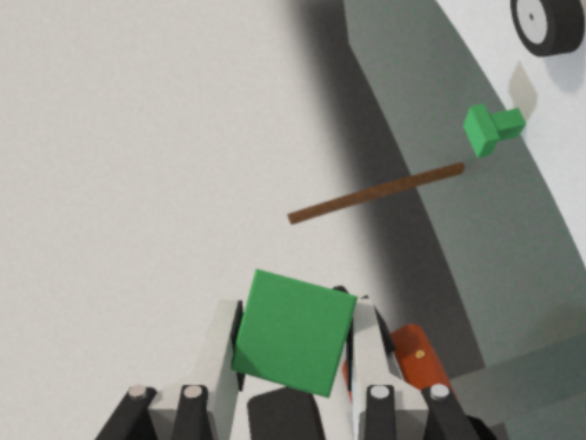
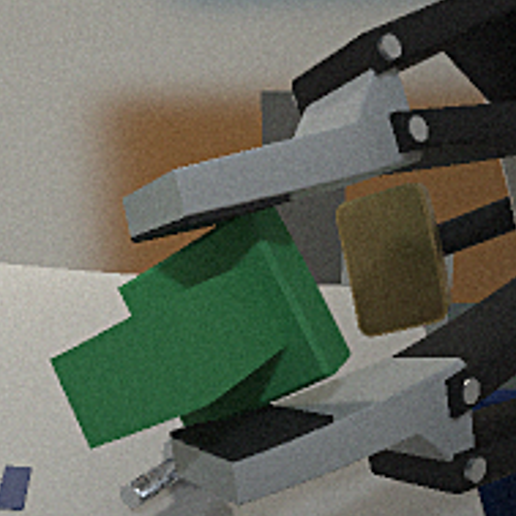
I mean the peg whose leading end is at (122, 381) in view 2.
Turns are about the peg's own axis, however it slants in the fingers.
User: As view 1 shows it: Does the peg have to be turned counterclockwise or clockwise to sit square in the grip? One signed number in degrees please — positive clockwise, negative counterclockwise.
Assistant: -16
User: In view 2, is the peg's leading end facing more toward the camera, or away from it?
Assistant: toward
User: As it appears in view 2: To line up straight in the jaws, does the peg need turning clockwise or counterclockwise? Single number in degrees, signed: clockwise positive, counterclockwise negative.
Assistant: +16
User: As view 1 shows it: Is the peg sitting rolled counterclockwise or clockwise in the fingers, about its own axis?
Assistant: clockwise
